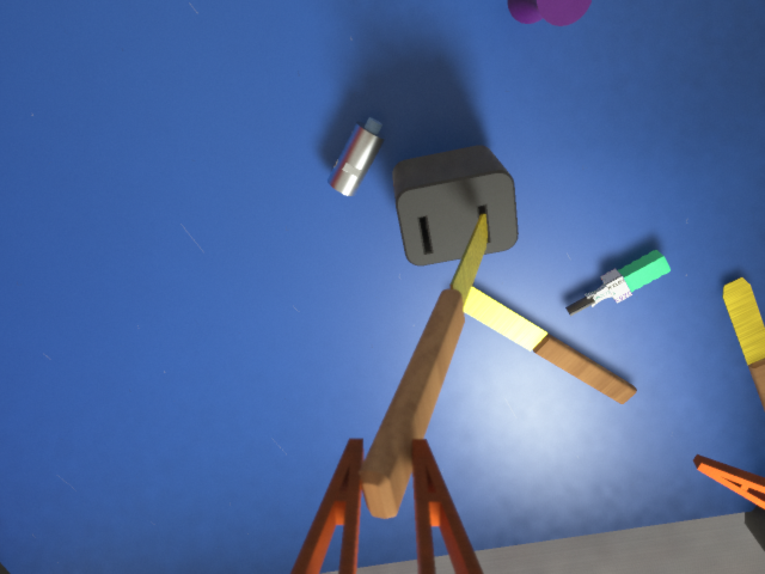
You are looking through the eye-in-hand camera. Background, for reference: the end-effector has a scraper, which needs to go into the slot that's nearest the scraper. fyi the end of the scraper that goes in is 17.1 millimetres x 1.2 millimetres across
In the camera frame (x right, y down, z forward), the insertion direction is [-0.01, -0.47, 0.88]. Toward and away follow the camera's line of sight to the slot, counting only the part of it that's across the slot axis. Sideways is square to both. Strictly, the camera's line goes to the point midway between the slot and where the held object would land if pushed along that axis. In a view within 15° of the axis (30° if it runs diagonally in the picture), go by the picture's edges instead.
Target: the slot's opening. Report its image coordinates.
(483, 224)
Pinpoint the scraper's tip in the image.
(486, 224)
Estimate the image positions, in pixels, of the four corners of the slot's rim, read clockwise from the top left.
(478, 206), (485, 205), (488, 241), (482, 242)
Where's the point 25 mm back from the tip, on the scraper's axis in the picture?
(476, 248)
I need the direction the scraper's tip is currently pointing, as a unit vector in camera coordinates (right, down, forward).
[0.33, -0.51, 0.80]
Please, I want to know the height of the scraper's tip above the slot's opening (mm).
7.9
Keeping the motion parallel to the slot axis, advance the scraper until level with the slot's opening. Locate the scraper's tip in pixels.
(483, 218)
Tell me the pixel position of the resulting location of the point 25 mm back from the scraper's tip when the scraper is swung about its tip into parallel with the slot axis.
(496, 245)
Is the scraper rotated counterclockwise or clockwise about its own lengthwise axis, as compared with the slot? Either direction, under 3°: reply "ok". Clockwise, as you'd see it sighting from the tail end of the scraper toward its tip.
ok
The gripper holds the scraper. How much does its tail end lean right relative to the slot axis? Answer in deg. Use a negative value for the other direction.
-19
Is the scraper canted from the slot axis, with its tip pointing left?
no
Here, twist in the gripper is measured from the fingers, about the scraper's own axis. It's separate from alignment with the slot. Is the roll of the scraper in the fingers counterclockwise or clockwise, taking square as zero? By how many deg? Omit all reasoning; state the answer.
11° counterclockwise
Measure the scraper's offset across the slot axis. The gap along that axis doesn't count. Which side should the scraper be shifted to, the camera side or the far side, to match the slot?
The far side, 2.8 mm.
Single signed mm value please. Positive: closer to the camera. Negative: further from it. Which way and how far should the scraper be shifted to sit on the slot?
-2.8
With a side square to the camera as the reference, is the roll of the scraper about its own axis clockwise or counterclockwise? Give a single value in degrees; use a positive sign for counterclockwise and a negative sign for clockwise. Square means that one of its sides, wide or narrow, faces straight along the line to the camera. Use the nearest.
24
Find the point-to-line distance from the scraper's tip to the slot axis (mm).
3.0
